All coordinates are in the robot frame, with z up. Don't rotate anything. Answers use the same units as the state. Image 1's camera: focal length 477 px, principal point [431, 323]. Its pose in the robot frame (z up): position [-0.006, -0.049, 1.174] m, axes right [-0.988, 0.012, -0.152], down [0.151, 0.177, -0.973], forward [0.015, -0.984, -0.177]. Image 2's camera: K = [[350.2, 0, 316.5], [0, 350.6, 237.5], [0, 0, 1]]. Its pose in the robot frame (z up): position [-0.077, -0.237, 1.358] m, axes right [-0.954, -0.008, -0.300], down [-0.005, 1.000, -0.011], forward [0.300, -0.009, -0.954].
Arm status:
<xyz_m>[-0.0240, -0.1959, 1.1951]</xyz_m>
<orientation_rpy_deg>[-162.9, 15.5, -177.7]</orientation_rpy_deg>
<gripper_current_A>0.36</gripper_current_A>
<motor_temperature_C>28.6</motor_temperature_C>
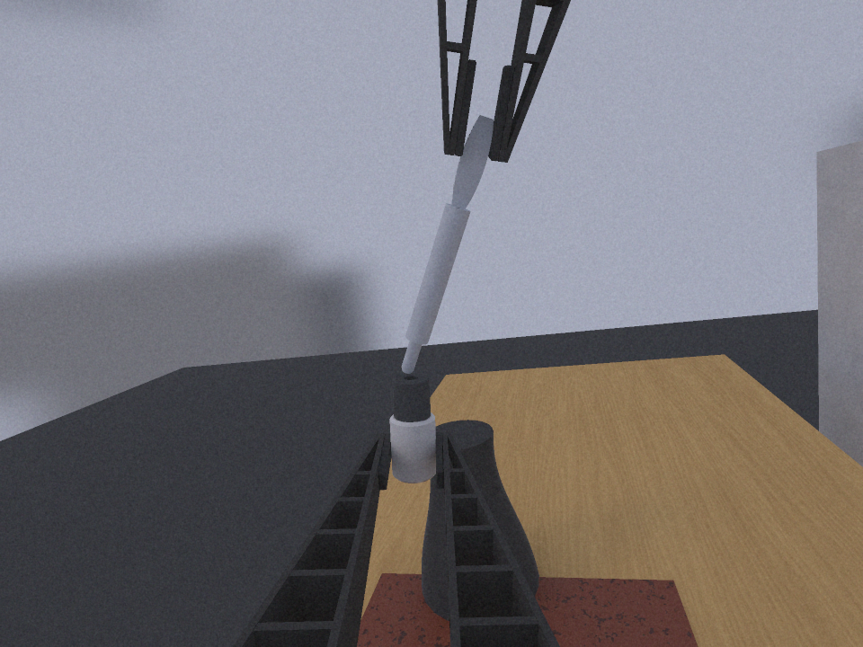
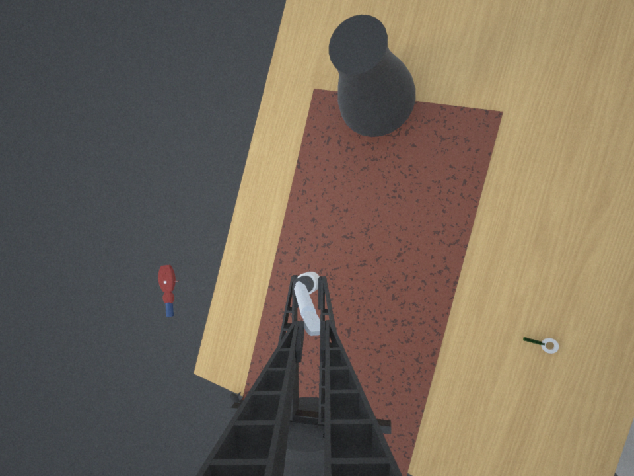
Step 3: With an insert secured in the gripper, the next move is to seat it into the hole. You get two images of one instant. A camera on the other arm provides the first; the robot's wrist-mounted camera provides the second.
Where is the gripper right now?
[-0.0240, -0.1959, 1.1951]
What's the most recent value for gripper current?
0.36 A
